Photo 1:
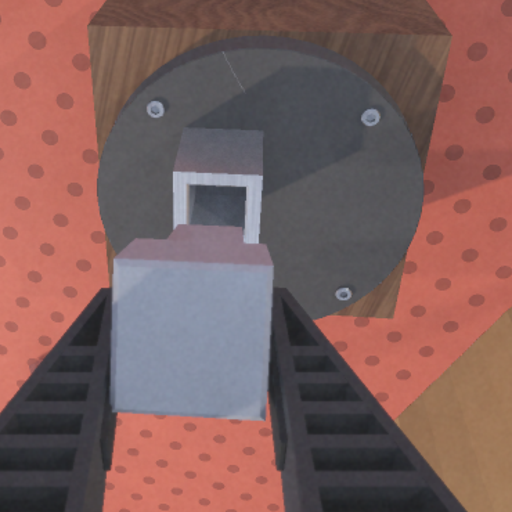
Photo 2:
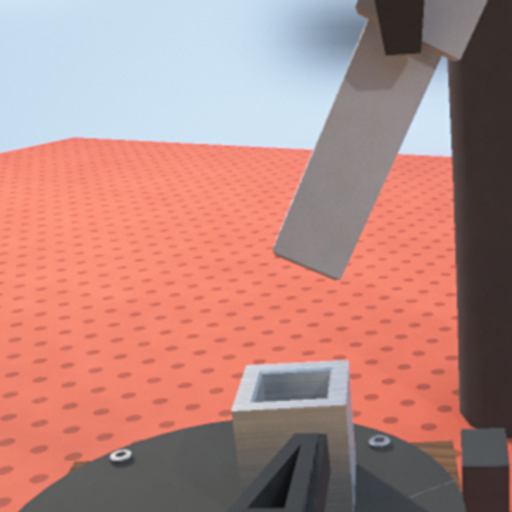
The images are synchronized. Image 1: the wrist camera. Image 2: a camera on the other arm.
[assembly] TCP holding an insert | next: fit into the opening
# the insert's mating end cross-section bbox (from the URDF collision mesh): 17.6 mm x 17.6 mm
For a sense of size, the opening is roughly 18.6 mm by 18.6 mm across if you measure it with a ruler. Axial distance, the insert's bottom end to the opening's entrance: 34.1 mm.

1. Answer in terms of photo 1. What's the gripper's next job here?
Tilt the insert's rear end 27 degrees away from the camera, pivoting on its leading end. Shift the insert 0.8 mm right and 6.4 mm away from the camera. Then guide it straight in.
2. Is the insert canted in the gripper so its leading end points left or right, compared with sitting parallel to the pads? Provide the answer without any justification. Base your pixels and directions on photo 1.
Right
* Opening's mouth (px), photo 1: x=216, y=211
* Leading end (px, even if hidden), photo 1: x=208, y=256
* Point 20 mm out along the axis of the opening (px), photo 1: x=212, y=246
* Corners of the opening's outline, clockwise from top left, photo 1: x=188, y=185, x=246, y=188, x=244, y=236, x=188, y=233
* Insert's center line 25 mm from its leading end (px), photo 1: x=205, y=272
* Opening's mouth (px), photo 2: x=293, y=384
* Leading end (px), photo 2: x=307, y=258
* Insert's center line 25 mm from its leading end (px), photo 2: x=346, y=167
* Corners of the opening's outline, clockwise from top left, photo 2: x=262, y=371, x=330, y=368, x=327, y=397, x=253, y=401
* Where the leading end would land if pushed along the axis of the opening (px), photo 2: x=318, y=382
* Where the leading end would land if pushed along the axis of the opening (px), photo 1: x=216, y=194
